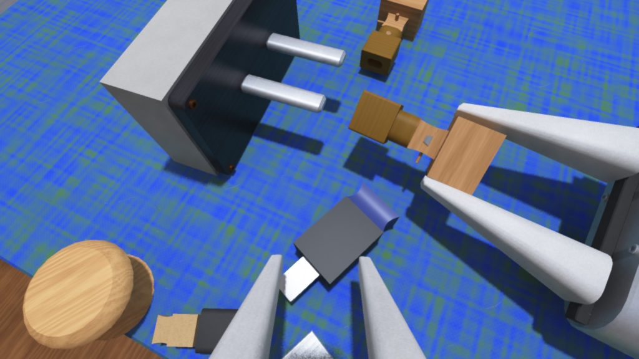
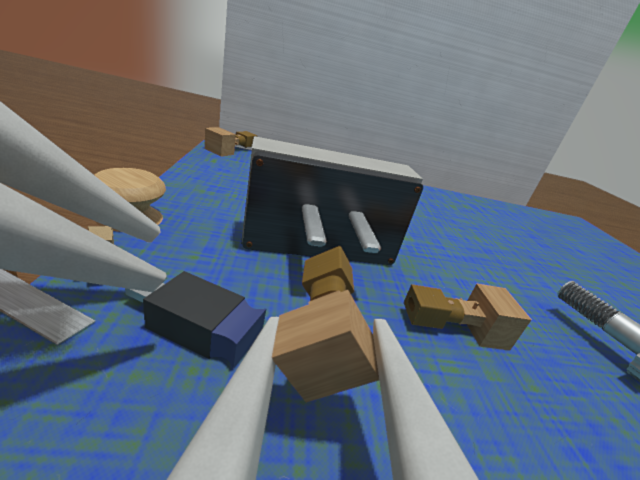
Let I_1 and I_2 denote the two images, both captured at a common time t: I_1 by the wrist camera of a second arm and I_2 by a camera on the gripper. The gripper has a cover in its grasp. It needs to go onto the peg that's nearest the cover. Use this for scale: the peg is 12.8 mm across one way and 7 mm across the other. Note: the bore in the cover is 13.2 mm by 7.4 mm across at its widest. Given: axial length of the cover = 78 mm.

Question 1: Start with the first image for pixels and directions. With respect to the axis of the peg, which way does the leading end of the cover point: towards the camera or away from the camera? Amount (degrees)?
Away, 6°

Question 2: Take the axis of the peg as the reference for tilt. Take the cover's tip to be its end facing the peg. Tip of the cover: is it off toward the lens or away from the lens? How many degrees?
Away from the lens, 6°

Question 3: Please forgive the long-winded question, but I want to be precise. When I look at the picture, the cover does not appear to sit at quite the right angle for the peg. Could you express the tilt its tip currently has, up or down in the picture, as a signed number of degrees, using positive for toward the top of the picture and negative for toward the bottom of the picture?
+7°

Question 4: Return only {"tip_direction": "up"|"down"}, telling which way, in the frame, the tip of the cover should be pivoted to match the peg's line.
{"tip_direction": "down"}

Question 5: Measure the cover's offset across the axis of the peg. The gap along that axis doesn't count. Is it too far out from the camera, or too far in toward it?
Too far out from the camera, 5.1 mm.

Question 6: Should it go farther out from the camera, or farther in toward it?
Farther in toward the camera, 5.1 mm.

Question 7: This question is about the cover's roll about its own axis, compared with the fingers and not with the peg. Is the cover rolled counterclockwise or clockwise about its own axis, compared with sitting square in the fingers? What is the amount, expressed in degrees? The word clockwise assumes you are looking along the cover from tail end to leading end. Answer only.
Counterclockwise, 27°

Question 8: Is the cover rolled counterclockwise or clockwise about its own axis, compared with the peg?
Counterclockwise

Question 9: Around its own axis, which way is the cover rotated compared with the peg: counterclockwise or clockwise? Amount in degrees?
Counterclockwise, 39°

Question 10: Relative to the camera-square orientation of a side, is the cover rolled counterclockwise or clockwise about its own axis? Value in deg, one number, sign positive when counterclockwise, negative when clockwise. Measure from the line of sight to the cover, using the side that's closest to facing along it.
3
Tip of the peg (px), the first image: (323, 105)
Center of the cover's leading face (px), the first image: (358, 109)
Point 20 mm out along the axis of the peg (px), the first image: (354, 113)
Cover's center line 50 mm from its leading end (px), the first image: (436, 142)
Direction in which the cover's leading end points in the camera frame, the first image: [-0.87, -0.43, 0.22]
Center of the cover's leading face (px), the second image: (328, 264)
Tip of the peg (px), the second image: (317, 242)
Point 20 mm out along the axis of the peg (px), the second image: (320, 259)
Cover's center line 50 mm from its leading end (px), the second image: (327, 321)
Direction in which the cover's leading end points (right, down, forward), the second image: [0.02, -0.48, 0.88]
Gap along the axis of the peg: 21.1 mm
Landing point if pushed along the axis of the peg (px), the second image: (324, 246)
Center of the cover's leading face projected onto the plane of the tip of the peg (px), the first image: (326, 100)

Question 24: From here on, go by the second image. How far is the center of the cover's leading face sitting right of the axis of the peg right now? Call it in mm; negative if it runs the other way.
3.9

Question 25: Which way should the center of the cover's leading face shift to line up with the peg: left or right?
Left
